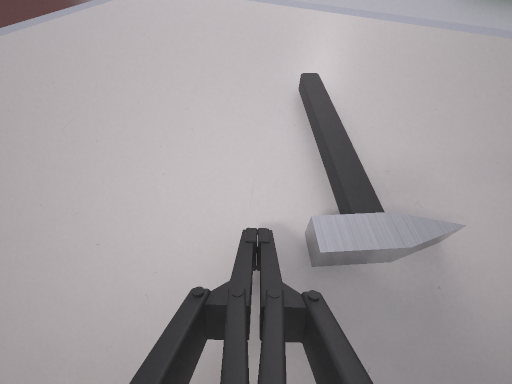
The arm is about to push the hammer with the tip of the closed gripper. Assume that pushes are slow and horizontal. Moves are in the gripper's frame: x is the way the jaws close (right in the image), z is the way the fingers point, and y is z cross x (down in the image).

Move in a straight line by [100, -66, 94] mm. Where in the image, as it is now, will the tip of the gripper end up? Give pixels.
[365, 132]

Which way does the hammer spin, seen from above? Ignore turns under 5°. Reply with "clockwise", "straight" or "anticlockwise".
clockwise

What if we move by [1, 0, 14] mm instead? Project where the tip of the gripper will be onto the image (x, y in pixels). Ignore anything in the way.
[259, 231]

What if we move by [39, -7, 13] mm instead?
[314, 225]

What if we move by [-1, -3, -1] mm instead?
[256, 239]

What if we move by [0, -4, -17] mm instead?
[256, 251]

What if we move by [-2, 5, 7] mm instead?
[254, 242]
